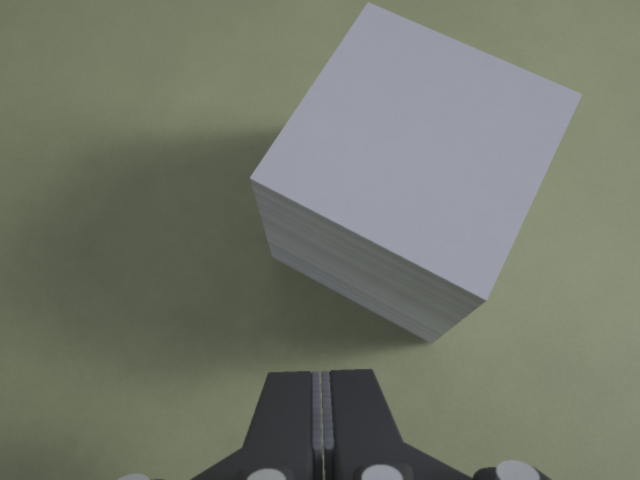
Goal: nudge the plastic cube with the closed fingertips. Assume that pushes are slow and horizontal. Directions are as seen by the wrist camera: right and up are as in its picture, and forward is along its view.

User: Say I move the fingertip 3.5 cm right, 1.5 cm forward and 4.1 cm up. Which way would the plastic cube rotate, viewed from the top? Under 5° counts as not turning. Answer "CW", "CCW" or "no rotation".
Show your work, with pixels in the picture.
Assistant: The push goes from (322, 424) to (496, 195).
In the picture, it goes mostly up.
The center of mass is at (402, 188). Projected to the push's height, it's at (412, 160).
The push's line passes right of the center of mass.
Pushing up, right of the center of mass, turns it counterclockwise.
Answer: CCW

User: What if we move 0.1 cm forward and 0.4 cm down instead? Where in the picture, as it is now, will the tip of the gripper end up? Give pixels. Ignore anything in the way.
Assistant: (324, 445)

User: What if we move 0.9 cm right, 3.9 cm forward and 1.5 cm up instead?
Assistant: (359, 308)

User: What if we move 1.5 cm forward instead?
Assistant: (321, 398)
